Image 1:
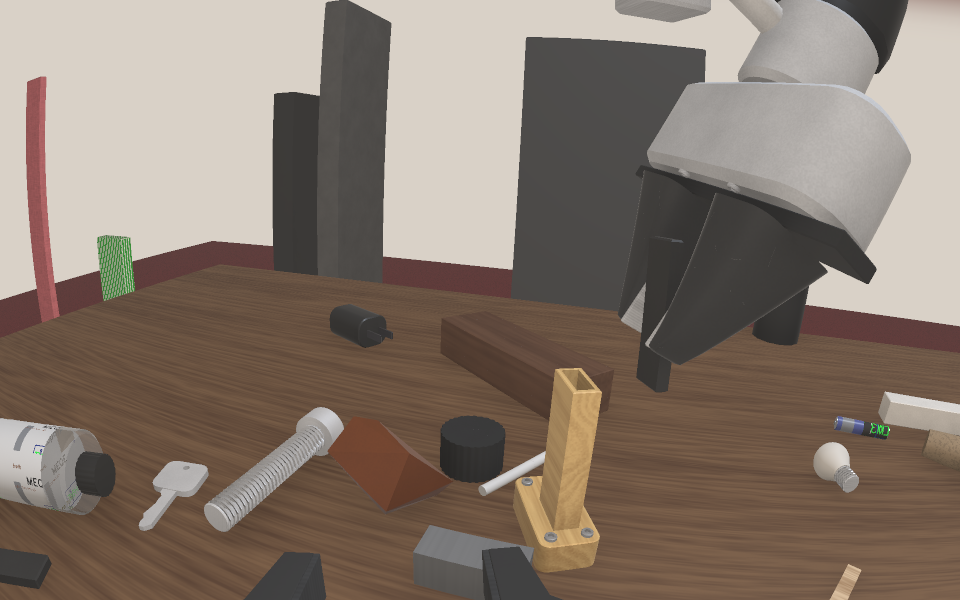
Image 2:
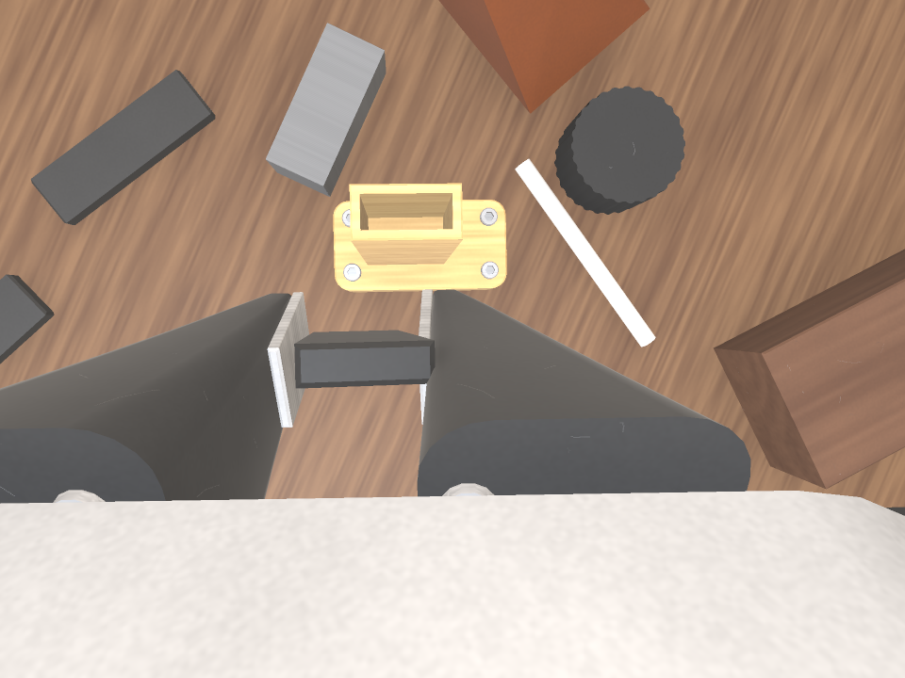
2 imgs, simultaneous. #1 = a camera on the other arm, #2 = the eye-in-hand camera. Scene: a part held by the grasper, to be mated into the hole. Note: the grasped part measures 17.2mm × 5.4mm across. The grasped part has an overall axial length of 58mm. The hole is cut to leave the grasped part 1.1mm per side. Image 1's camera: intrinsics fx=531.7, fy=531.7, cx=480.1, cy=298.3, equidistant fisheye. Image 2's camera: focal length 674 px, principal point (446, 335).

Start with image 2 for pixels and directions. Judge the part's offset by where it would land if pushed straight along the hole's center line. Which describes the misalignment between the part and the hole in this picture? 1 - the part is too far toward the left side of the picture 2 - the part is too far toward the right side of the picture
1
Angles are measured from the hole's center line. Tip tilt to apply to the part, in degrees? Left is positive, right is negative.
-5°
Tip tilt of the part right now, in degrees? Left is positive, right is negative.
+5°
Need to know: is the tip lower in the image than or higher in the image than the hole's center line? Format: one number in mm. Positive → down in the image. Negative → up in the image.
27.5
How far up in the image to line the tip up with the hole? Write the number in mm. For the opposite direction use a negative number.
27.5
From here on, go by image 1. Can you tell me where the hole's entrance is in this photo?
(577, 379)
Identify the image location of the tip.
(651, 385)
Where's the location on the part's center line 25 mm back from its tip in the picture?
(658, 323)
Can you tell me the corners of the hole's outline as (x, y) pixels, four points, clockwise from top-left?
(561, 370), (578, 369), (595, 389), (576, 390)
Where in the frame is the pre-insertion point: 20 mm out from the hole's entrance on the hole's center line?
(583, 331)
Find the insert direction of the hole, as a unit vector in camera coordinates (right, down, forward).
[-0.05, 0.96, 0.27]
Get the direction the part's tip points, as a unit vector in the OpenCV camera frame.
[-0.04, 0.98, 0.18]
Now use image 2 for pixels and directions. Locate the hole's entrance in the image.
(406, 211)
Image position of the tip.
(356, 344)
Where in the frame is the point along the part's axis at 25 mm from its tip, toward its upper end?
(359, 350)
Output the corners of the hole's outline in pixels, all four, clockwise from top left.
(359, 193), (452, 192), (453, 229), (360, 230)
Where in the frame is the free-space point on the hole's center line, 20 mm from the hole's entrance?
(407, 194)
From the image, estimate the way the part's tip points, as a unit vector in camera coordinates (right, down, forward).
[-0.15, -0.03, 0.99]
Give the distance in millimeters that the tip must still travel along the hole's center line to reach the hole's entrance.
0.9 mm
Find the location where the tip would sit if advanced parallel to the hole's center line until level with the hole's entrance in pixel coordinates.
(356, 343)
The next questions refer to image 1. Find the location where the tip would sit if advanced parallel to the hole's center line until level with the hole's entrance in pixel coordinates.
(650, 387)
